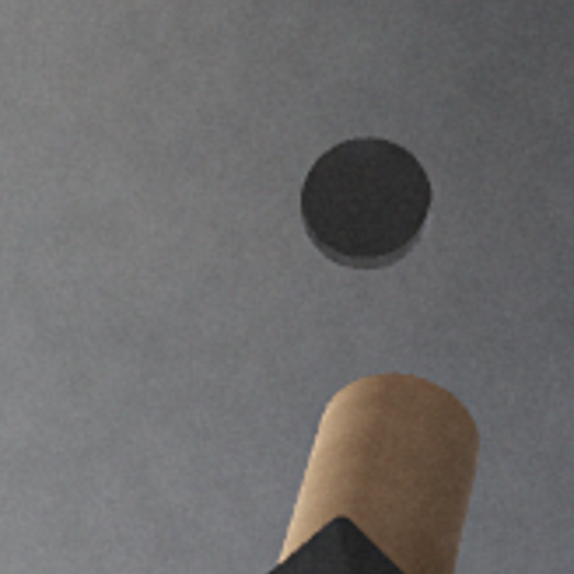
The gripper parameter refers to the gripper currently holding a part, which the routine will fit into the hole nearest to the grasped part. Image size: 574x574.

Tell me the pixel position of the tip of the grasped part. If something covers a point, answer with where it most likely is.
[401, 434]

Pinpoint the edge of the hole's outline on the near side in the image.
[360, 137]

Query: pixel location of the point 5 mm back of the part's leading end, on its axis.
[383, 507]

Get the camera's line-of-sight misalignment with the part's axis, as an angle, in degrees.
38

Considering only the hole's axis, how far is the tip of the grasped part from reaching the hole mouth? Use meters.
0.0348 m

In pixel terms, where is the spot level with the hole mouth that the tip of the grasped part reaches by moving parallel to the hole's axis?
[378, 190]

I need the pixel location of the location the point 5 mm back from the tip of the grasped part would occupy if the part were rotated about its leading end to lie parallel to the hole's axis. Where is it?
[406, 483]

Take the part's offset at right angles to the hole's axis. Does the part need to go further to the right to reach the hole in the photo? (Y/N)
N

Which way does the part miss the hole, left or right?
right

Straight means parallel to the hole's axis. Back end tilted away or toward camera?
away

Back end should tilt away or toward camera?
toward

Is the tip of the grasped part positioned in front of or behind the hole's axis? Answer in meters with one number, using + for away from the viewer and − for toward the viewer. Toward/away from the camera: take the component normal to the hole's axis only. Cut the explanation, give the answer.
-0.0008

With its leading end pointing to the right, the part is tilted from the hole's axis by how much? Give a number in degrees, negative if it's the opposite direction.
12

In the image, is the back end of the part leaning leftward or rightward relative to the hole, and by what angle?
Leftward, 12°
